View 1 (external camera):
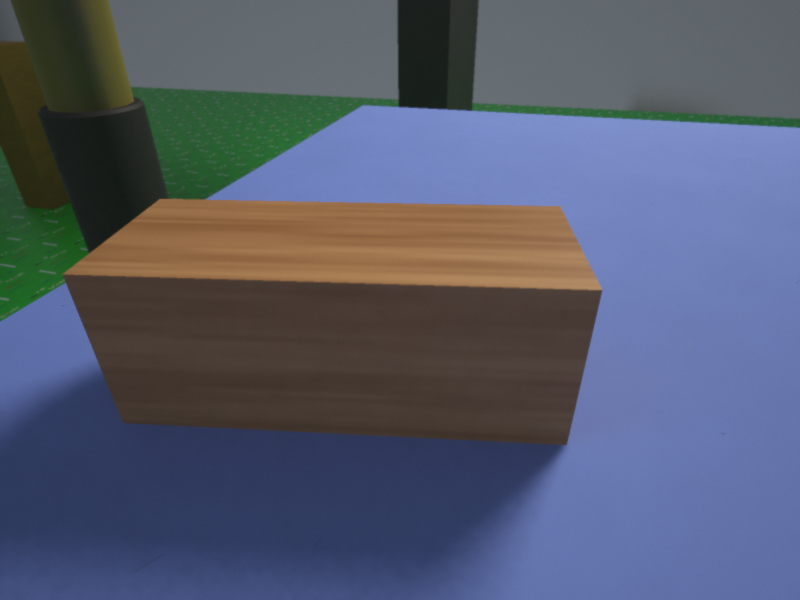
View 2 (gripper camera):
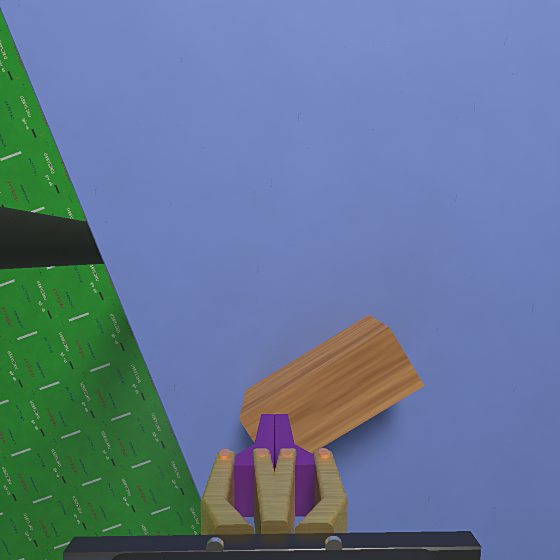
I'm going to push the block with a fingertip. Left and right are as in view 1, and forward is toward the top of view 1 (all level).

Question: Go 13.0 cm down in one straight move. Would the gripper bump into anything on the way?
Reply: Yes.
